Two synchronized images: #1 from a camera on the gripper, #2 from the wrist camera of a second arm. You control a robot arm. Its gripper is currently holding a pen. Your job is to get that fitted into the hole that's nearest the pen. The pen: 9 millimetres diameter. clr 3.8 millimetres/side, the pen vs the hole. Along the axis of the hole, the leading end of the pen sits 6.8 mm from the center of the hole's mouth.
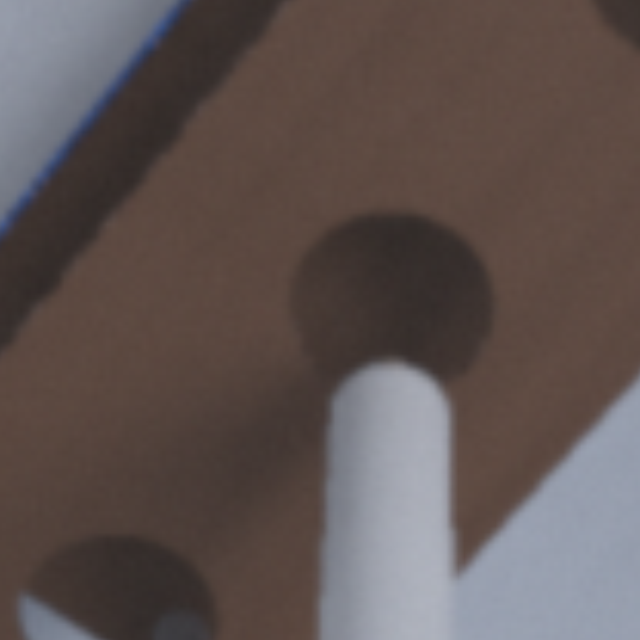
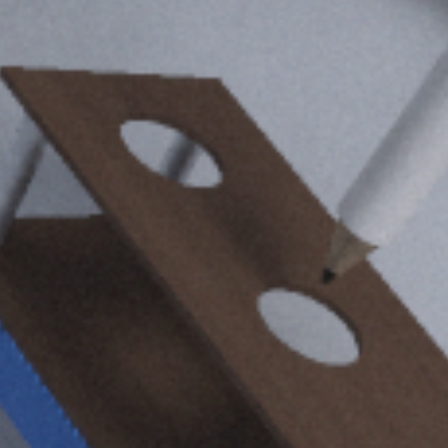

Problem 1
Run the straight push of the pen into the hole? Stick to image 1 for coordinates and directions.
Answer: Not yet. Swing the pen's tail end 3 degrees away from the camera, pivoting on its leading end. Then push it straight in.
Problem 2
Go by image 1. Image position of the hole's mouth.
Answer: (392,307)
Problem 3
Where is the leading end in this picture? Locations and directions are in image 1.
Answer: (391,361)
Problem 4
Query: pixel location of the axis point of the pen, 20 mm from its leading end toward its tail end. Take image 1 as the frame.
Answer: (389,465)
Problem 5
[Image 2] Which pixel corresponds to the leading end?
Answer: (323,282)
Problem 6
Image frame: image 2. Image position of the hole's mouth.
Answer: (311,323)
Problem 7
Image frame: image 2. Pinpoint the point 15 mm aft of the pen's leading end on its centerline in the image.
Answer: (378,204)
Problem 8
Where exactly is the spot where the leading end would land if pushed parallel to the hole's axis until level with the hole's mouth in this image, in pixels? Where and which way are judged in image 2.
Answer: (302,316)
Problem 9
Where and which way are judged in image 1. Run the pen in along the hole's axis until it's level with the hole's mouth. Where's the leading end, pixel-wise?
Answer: (389,325)
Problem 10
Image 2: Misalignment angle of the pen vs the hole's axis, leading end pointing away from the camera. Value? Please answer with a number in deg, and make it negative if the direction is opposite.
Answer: -2
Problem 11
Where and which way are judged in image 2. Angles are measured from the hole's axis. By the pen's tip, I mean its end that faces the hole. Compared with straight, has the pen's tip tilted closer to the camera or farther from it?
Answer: Closer to the camera.
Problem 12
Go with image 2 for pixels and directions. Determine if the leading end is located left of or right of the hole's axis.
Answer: left
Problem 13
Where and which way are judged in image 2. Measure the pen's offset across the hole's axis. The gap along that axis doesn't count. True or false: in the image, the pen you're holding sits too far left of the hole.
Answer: True
